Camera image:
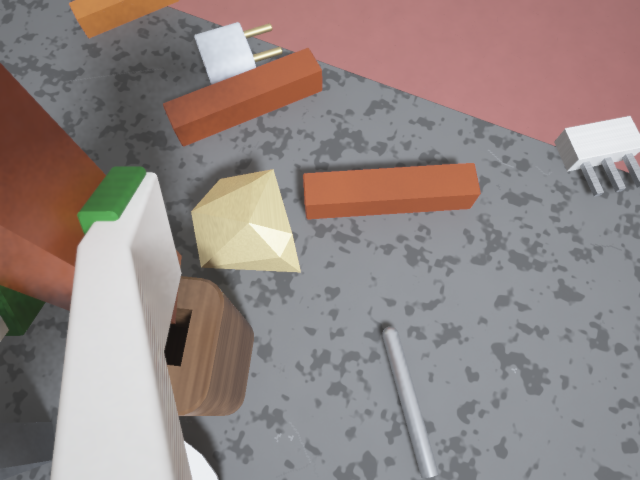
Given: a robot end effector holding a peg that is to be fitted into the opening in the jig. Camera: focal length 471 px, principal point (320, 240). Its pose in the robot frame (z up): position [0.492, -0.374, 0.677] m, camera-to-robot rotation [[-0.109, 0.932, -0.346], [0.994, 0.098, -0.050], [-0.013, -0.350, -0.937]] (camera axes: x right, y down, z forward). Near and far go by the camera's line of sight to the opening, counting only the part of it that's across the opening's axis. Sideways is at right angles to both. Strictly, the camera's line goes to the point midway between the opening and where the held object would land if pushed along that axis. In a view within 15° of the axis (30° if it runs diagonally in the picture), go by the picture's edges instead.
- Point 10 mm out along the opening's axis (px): (148, 329)
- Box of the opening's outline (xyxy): [124, 303, 192, 366]
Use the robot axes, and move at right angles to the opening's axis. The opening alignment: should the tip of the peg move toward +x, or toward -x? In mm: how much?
+x, 6.1 mm
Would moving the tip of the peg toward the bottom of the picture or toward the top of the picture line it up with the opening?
Down
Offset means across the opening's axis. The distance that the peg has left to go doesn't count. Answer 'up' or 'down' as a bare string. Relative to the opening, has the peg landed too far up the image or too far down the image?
up
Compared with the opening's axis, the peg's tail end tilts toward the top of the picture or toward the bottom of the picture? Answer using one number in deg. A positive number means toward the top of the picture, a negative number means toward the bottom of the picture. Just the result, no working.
-0.7
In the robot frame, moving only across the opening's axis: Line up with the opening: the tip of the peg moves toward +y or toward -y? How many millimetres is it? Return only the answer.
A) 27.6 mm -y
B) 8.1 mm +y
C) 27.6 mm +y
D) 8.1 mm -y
D
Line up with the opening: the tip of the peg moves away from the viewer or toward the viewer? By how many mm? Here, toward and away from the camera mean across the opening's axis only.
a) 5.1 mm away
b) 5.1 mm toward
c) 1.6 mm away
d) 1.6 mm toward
a
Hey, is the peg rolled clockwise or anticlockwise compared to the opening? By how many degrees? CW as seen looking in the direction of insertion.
Anticlockwise, 6.8 degrees
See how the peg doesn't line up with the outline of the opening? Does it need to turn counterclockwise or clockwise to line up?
clockwise
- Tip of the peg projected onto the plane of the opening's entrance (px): (186, 318)
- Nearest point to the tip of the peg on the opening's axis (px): (108, 309)
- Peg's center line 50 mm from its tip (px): (32, 216)
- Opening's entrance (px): (159, 334)
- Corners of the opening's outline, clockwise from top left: (138, 303), (192, 309), (180, 366), (124, 360)
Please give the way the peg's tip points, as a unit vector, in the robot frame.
[-0.02, -0.01, -1.00]
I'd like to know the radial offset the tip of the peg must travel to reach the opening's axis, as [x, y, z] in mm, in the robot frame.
[6.1, -8.1, 0.0]
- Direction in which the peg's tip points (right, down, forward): [0.00, 0.33, 0.94]
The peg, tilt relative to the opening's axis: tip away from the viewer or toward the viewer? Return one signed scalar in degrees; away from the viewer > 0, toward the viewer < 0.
1.0
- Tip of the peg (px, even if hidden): (144, 289)
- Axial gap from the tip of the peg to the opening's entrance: 38.8 mm
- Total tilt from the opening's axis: 1.2 degrees
